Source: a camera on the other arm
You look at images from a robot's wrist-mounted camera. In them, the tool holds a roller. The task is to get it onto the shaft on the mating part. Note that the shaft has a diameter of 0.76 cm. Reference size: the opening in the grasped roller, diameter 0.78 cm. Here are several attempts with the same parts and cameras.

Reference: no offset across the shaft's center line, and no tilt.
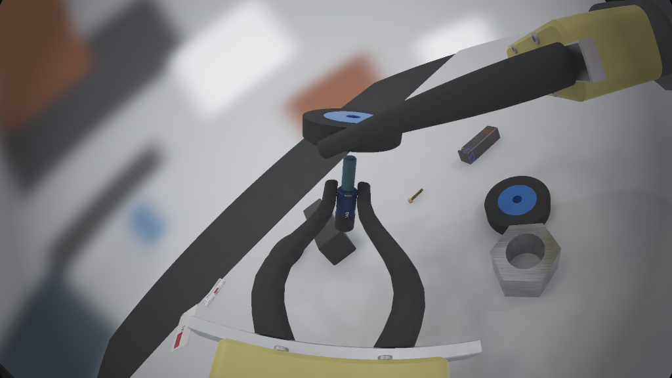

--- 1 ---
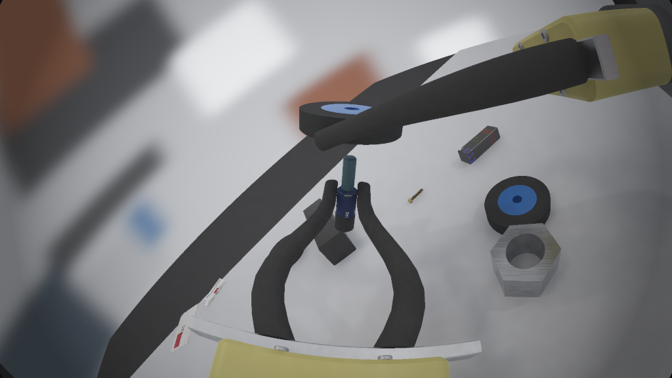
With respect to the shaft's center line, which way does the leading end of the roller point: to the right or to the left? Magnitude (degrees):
0 degrees

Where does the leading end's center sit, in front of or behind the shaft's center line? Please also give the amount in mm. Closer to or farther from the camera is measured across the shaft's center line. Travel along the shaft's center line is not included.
3 mm in front

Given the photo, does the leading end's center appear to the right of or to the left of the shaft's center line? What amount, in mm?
1 mm left
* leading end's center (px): (350, 129)
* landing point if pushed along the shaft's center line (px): (348, 158)

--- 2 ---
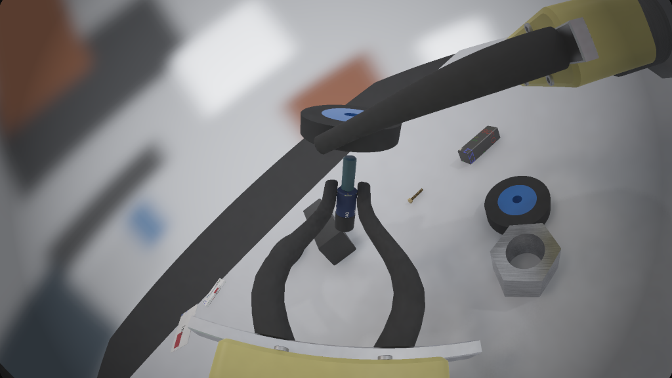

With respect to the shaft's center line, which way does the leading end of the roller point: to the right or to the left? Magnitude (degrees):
1 degree left

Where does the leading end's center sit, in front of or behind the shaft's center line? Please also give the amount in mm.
0 mm

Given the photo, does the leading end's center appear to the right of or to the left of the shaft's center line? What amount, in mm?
1 mm left
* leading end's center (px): (349, 134)
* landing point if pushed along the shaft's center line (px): (347, 156)

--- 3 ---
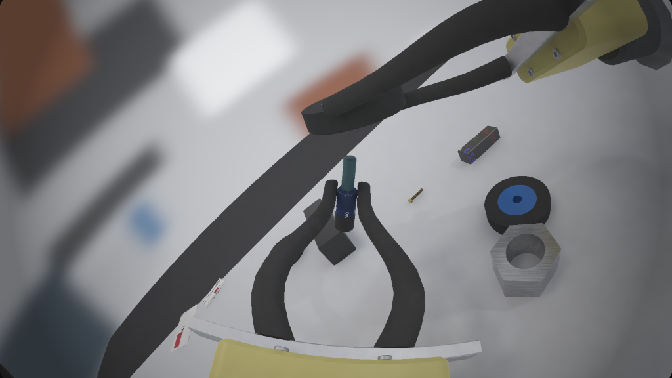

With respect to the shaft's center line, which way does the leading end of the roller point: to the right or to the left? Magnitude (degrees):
21 degrees right

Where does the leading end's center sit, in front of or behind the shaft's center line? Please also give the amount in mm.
0 mm

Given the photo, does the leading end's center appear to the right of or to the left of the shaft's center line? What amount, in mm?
2 mm right
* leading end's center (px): (356, 115)
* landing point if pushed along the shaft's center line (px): (353, 157)

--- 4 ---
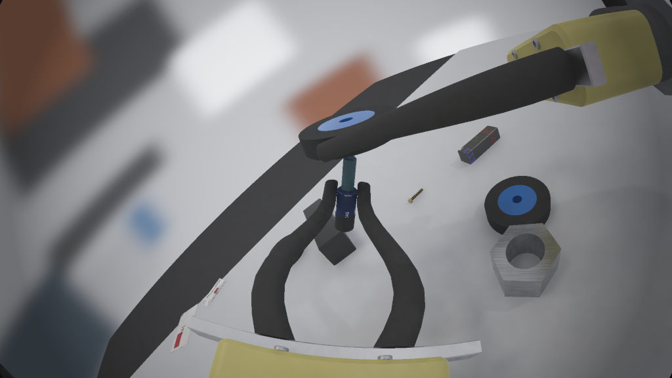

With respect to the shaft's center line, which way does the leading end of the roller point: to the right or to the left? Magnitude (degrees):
20 degrees right

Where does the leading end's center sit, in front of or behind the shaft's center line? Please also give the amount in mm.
0 mm

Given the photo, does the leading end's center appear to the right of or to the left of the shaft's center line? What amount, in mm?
0 mm
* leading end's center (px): (351, 138)
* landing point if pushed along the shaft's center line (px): (350, 156)

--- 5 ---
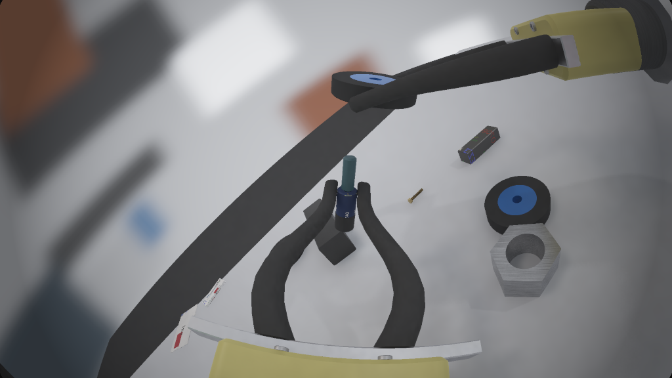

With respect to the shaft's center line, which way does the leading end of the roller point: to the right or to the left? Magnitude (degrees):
1 degree left

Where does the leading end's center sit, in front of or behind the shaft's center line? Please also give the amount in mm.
27 mm behind

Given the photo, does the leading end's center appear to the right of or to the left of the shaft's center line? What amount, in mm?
10 mm right
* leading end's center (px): (373, 95)
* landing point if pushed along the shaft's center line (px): (368, 144)

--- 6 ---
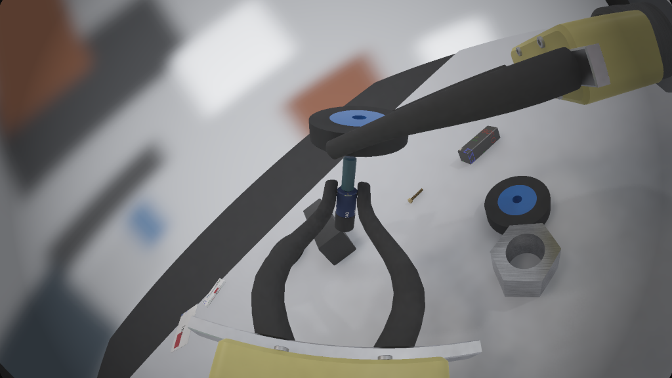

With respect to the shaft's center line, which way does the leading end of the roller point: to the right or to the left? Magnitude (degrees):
3 degrees right

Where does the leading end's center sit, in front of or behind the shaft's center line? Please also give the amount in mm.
1 mm behind

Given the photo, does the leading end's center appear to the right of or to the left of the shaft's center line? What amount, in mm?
4 mm right
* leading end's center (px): (358, 136)
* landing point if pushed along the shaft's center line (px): (357, 156)

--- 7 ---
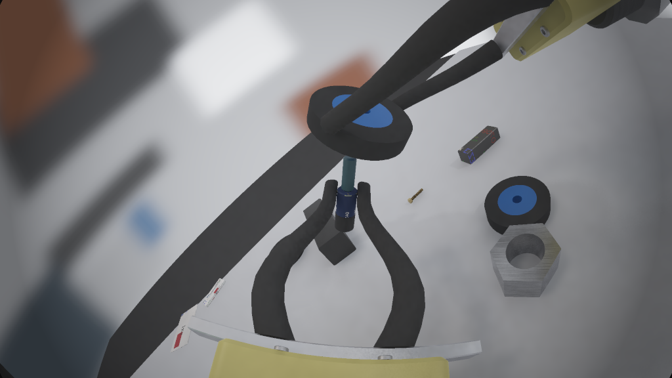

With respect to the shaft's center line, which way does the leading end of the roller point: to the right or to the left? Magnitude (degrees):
11 degrees left

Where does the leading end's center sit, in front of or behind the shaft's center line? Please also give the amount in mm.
3 mm in front

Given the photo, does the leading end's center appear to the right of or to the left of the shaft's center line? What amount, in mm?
2 mm right
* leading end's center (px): (357, 127)
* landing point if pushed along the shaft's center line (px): (354, 158)
